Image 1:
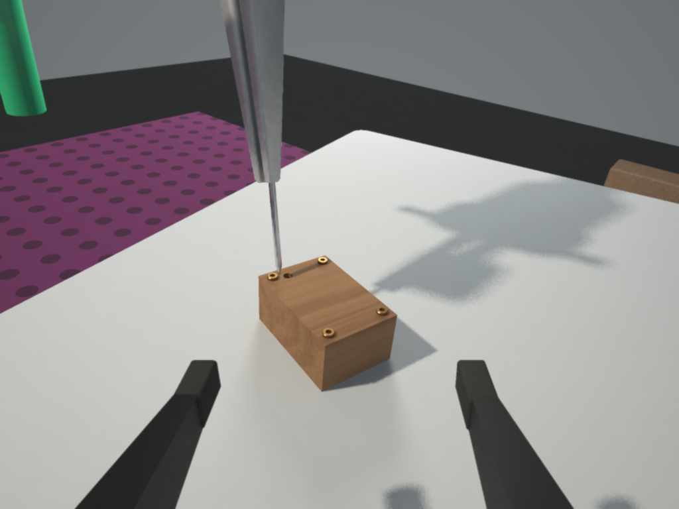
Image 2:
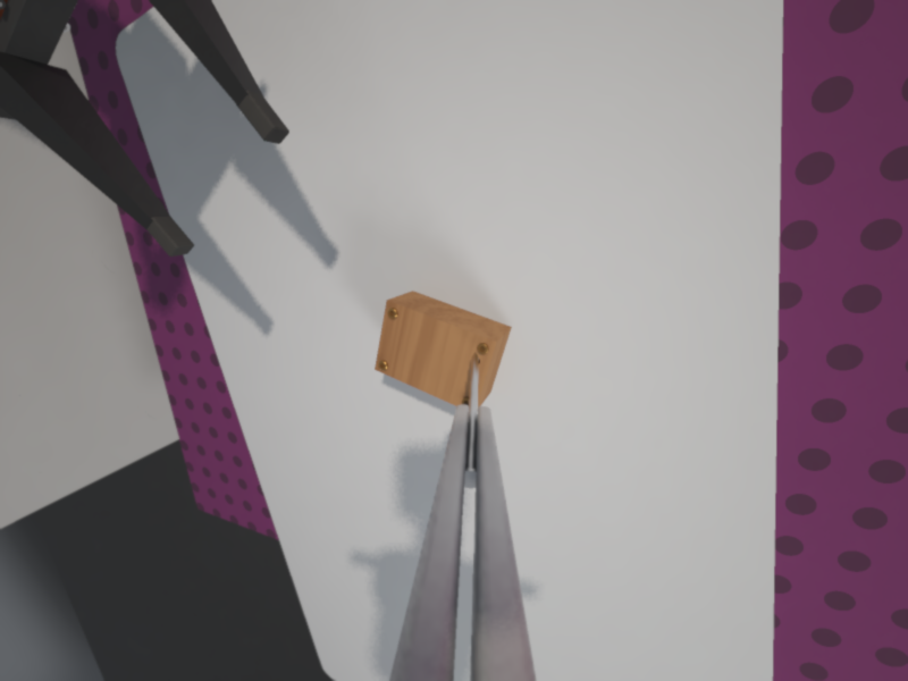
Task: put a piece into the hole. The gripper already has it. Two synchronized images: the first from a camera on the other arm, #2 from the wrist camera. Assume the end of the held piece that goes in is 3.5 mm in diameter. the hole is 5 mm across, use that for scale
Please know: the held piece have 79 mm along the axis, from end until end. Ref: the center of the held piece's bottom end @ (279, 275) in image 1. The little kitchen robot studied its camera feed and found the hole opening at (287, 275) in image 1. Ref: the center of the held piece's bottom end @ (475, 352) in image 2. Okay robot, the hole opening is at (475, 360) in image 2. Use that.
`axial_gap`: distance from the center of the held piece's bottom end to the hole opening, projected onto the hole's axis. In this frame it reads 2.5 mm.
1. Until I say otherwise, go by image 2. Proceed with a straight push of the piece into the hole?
No. Swing the piece's back end 18° to the left and 11° toward the top of the picture, pivoting on its leading end. Shift the piece 1 mm to the left and 5 mm toward the bottom of the picture. Then slide it straight in.
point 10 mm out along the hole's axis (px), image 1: (288, 260)
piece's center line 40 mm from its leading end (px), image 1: (273, 199)
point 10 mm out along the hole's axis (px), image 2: (468, 367)
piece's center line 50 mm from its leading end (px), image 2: (472, 418)
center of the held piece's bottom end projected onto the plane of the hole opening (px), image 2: (477, 350)
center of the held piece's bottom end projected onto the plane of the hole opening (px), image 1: (279, 279)
